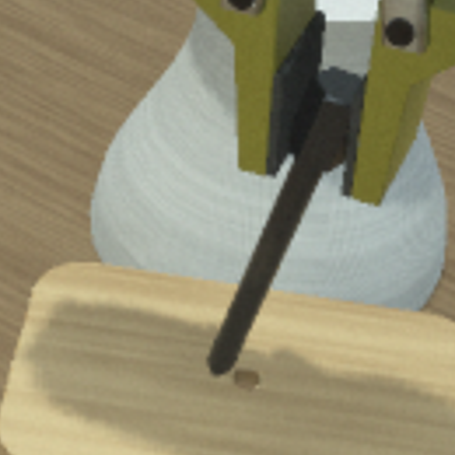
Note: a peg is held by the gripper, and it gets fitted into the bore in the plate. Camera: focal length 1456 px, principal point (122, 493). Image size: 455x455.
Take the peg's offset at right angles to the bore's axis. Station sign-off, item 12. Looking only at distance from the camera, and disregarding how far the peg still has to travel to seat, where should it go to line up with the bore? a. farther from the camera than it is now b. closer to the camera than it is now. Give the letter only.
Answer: a
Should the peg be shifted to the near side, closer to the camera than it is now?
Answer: No
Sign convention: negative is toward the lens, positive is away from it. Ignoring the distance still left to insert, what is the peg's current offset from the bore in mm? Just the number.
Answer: -2.2
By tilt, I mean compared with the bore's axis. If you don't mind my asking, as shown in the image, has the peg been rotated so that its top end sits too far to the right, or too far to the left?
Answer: Its top end sits 11° too far to the right.
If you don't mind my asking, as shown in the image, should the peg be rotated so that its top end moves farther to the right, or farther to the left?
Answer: Its top end should move 11° farther to the left.
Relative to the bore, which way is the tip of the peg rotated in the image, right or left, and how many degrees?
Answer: Left, 11 degrees
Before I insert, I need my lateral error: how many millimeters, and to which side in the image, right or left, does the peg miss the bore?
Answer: 6.5 mm, left
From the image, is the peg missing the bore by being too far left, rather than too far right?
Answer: Yes
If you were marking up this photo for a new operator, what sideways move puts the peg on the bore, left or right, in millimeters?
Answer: Right, 6.5 mm
